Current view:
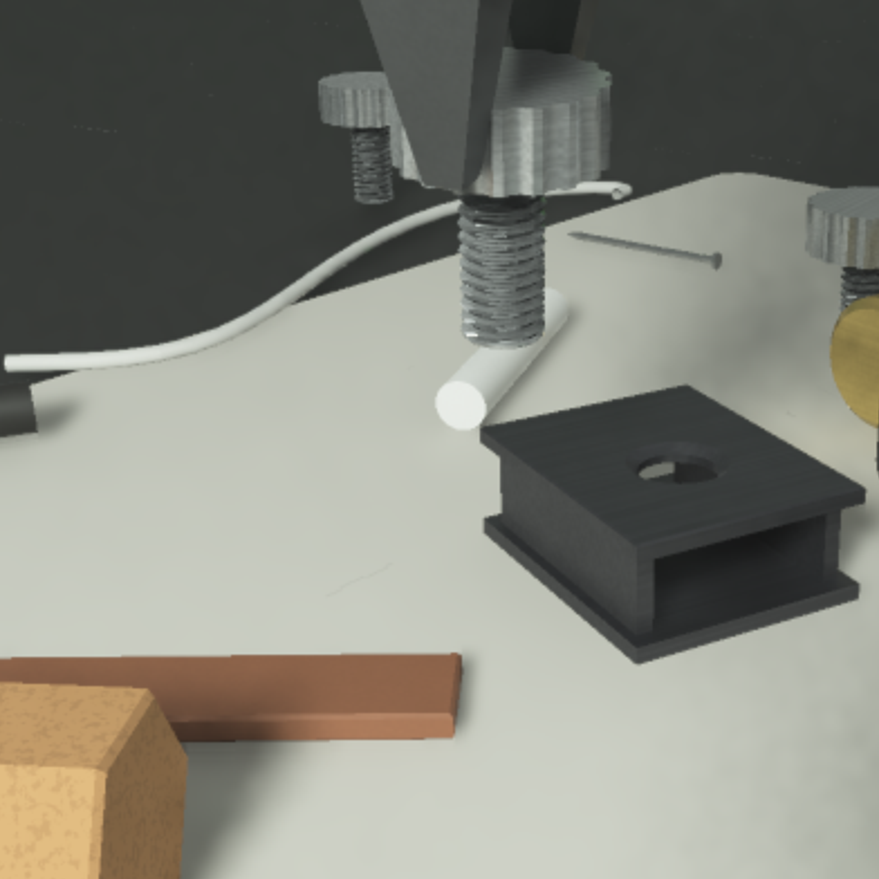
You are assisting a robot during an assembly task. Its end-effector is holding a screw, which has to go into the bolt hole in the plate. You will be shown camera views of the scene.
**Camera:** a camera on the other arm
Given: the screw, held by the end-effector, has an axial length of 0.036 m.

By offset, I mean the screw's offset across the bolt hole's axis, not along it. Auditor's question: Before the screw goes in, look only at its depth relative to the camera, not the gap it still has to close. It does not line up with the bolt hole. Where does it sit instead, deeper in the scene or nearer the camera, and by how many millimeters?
Nearer the camera, 31.4 mm
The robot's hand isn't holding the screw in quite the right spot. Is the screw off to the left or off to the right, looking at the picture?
It's off to the left.
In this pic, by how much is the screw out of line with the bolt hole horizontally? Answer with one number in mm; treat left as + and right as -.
+26.4 mm
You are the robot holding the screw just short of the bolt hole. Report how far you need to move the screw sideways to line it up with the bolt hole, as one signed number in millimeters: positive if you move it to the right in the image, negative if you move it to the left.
+26.4 mm
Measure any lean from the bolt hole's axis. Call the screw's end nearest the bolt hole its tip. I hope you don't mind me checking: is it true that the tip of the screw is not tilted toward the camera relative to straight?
Yes
